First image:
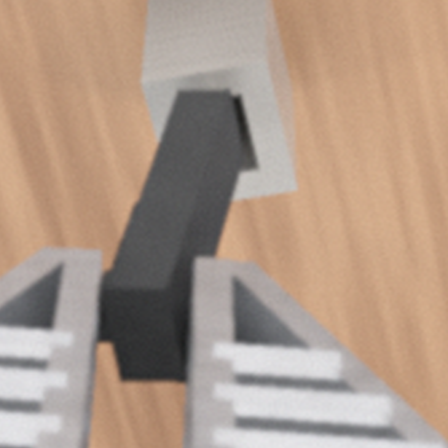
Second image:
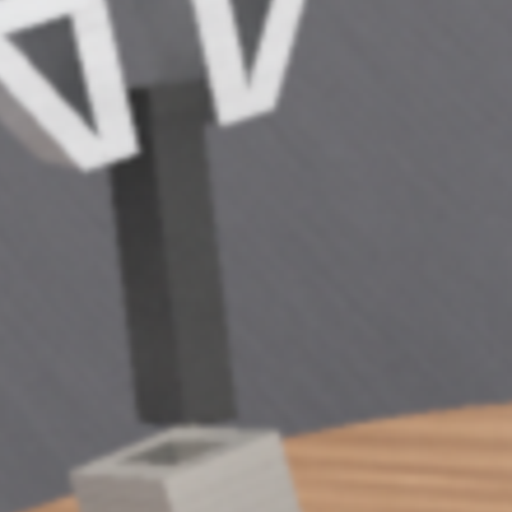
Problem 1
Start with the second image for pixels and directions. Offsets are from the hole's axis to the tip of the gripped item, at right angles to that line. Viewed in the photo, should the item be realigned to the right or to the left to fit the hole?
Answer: Left
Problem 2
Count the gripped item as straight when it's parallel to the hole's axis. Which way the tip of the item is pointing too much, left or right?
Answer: It points too much to the left.
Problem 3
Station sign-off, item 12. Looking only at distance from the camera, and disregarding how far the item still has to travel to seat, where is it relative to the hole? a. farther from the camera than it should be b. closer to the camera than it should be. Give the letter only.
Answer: b
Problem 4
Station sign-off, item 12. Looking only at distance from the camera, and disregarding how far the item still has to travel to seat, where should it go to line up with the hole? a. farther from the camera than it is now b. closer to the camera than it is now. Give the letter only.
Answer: a
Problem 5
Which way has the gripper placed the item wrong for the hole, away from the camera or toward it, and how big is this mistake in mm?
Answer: Toward the camera, 3 mm.
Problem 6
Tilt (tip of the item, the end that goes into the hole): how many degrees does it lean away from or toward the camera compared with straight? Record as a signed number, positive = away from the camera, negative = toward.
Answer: -5°
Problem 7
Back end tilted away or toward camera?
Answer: away
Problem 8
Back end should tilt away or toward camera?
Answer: toward
